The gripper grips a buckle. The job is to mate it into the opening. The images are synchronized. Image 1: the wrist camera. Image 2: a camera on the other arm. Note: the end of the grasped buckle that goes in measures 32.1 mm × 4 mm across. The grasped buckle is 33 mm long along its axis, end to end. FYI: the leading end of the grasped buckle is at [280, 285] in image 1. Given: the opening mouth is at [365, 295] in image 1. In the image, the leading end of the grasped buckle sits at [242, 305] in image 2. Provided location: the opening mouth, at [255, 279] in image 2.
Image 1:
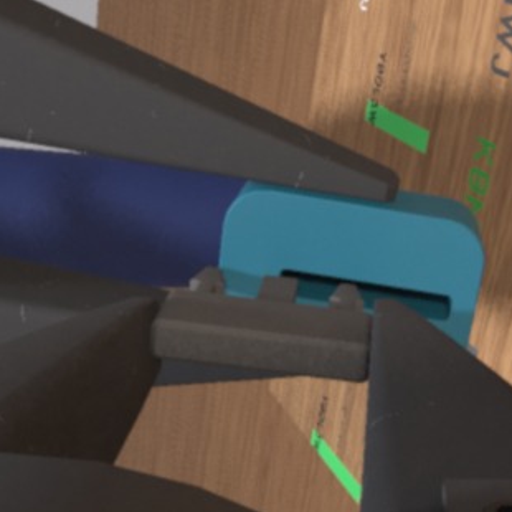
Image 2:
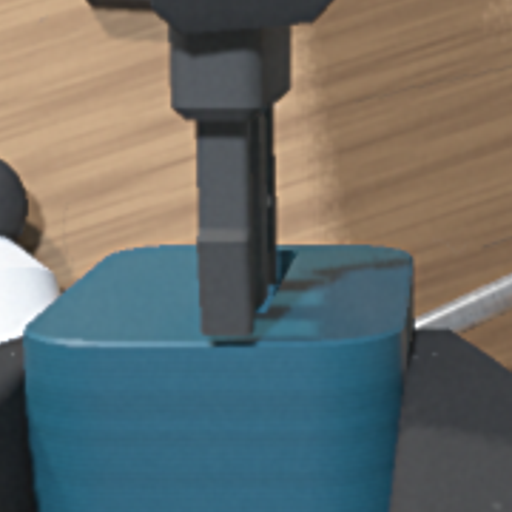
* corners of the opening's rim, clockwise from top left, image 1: [280, 267], [453, 296], [448, 321], [277, 294]
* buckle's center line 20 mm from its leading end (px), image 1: [269, 323]
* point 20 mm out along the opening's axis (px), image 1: [359, 333]
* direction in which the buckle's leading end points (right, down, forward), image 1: [0.00, -0.37, 0.93]
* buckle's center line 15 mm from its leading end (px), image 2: [238, 130]
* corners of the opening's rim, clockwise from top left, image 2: [247, 250], [299, 250], [265, 313], [203, 313]
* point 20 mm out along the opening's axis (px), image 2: [249, 66]
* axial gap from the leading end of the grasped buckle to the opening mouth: 1 mm
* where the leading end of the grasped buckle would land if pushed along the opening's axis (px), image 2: [243, 312]
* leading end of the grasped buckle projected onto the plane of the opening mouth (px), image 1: [280, 284]

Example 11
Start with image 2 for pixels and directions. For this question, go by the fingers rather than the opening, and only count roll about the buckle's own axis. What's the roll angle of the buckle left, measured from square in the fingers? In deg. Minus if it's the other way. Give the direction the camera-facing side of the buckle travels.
7

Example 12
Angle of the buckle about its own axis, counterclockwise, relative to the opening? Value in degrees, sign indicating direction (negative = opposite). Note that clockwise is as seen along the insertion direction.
2

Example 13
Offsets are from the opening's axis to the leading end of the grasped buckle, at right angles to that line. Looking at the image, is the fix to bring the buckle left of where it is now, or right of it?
The fix is to bring it right.

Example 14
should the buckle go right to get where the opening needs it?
yes

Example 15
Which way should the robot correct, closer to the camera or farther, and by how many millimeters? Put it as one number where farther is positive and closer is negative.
+16 mm

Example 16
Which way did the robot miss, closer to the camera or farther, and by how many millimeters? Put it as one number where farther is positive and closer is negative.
-16 mm

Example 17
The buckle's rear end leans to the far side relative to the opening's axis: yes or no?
yes

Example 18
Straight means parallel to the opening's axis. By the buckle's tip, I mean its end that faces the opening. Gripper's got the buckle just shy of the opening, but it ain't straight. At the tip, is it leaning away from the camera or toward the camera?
Toward

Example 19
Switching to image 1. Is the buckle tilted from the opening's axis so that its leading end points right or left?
left

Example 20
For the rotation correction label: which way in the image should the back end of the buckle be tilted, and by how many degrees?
Left, 2°
